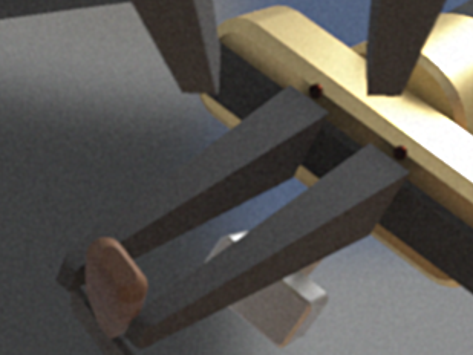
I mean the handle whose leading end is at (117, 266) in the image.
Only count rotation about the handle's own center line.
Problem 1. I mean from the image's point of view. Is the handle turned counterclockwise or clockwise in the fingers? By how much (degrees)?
Clockwise, 11°
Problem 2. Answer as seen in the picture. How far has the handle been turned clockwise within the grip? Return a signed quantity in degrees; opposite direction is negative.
11
